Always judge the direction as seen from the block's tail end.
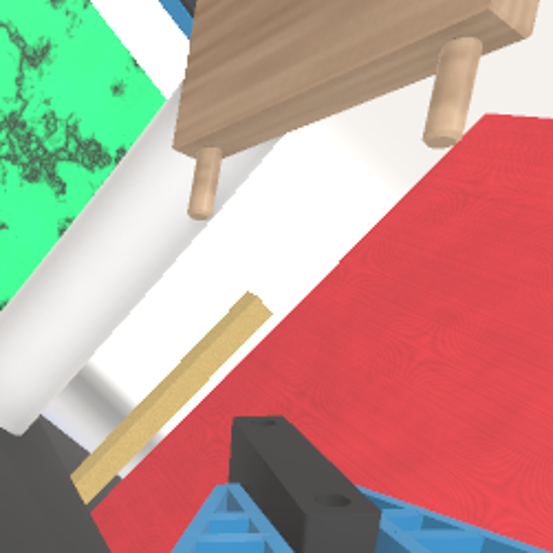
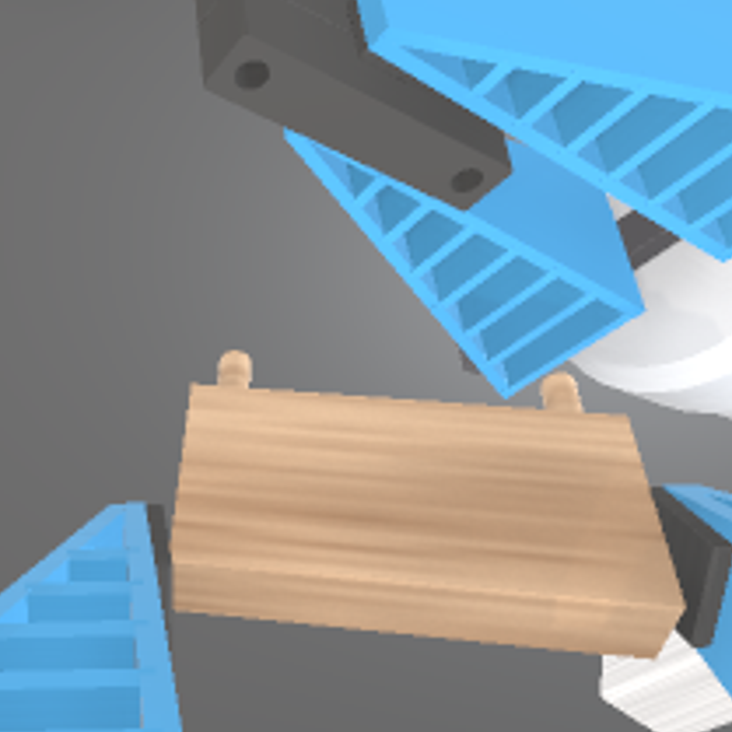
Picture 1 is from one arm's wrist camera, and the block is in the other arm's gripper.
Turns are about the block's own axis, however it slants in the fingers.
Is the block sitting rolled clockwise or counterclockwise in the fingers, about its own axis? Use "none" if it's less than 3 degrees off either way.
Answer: none
